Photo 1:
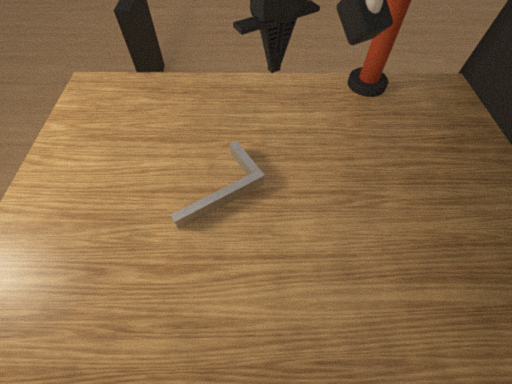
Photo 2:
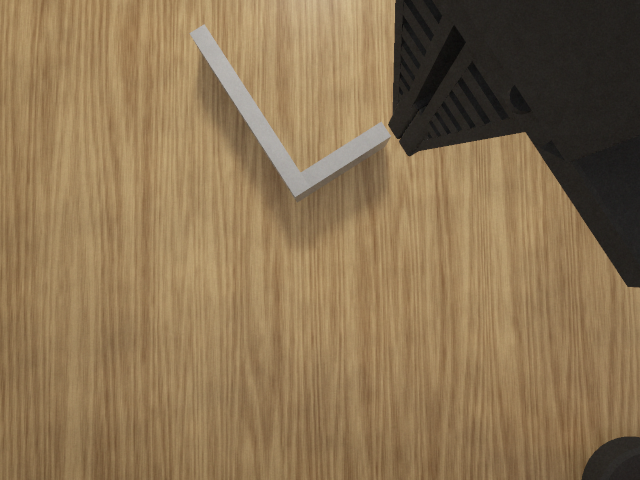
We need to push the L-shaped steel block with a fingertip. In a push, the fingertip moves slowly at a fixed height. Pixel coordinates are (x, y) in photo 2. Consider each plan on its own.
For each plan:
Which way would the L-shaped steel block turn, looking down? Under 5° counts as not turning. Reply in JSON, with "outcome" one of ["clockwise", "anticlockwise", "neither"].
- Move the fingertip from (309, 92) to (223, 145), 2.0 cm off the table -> {"outcome": "anticlockwise"}
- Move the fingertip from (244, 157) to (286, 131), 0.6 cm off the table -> {"outcome": "neither"}
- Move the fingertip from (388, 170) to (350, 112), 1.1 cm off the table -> {"outcome": "anticlockwise"}
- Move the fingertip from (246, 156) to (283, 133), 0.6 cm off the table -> {"outcome": "neither"}
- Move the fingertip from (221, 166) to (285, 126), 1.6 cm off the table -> {"outcome": "neither"}
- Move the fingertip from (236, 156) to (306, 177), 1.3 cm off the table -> {"outcome": "anticlockwise"}
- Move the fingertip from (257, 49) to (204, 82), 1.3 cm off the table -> {"outcome": "anticlockwise"}
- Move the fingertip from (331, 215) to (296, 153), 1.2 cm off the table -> {"outcome": "neither"}
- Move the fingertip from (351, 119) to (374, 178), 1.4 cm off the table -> {"outcome": "clockwise"}
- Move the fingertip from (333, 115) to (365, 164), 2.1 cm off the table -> {"outcome": "clockwise"}
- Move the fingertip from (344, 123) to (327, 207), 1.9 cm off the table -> {"outcome": "clockwise"}
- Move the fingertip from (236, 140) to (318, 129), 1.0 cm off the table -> {"outcome": "neither"}
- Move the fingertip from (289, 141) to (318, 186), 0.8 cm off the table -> {"outcome": "neither"}
